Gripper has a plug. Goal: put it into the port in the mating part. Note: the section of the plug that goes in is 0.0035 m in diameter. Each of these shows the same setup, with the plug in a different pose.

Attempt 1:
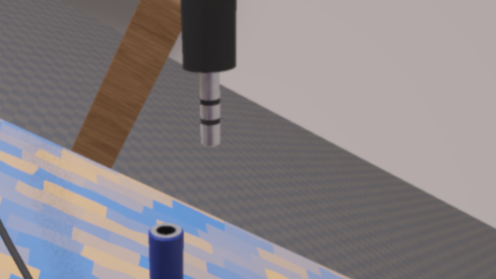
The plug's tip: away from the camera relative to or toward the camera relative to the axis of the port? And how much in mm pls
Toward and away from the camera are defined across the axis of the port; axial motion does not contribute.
Away, 1.8 mm

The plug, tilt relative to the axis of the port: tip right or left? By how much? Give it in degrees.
Right, 2 degrees

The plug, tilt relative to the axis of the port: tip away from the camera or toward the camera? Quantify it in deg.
Toward, 2 degrees

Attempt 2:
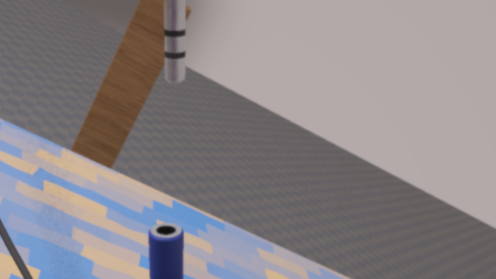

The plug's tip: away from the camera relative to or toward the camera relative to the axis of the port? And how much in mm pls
Away, 1.1 mm

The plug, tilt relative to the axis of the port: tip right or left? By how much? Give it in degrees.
0 degrees

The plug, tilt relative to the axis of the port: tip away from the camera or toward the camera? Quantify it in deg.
0 degrees

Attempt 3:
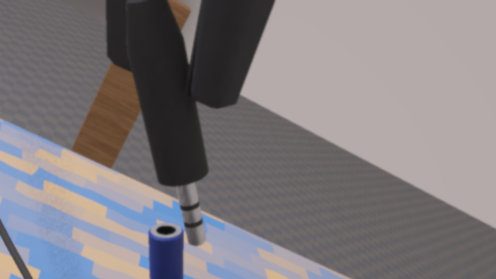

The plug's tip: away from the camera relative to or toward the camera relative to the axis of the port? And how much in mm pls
Toward, 5.6 mm

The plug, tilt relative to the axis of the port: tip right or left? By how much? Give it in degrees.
Right, 11 degrees

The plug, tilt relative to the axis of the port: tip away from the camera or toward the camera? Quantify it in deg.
0 degrees

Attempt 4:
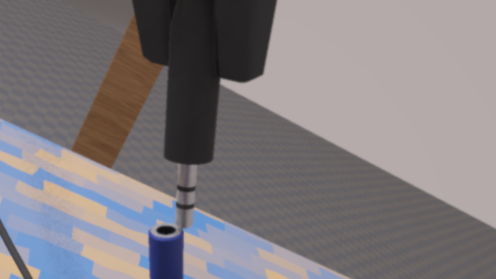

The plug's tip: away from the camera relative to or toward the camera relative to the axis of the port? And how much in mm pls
Away, 0.4 mm

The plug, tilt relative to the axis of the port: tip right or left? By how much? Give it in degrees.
Left, 4 degrees

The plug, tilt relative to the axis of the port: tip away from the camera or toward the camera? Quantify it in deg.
Toward, 4 degrees

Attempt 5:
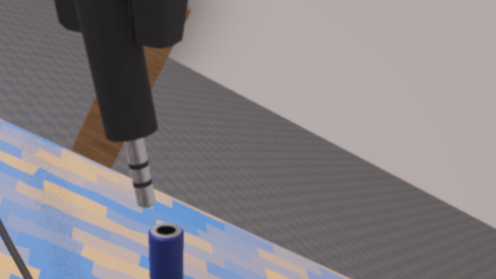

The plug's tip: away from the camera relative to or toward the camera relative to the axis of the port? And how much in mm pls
Toward, 4.0 mm

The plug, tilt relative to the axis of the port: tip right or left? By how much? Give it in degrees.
Right, 9 degrees

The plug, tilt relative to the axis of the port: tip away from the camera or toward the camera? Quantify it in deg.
Toward, 2 degrees

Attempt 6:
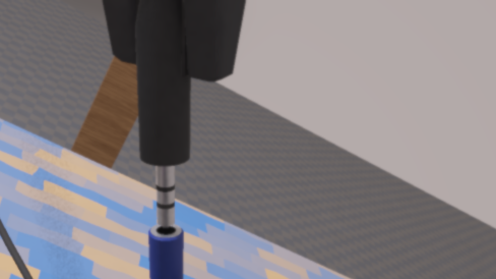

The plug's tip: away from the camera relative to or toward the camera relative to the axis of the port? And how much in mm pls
0.0 mm

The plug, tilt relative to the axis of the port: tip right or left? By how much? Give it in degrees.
0 degrees

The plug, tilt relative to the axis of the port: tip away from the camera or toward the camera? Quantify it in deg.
0 degrees

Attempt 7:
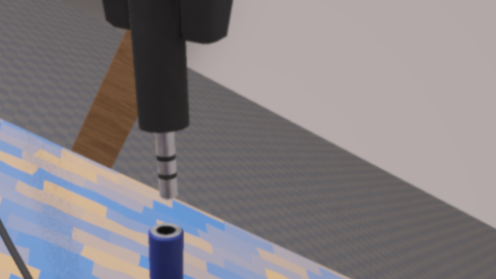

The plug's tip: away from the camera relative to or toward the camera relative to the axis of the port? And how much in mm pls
Away, 1.0 mm

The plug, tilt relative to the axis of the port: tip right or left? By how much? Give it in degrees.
Right, 3 degrees

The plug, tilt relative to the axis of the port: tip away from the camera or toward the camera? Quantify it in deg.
Toward, 3 degrees

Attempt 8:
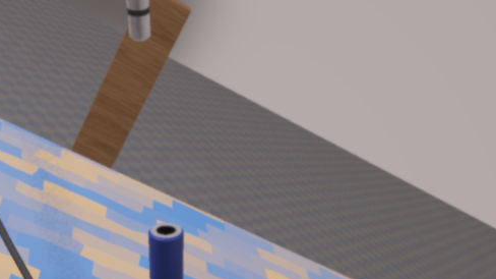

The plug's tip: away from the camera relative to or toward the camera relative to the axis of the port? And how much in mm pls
Toward, 0.1 mm

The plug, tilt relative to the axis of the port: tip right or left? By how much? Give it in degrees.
Right, 2 degrees

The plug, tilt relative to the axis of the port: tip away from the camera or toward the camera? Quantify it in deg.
Away, 11 degrees
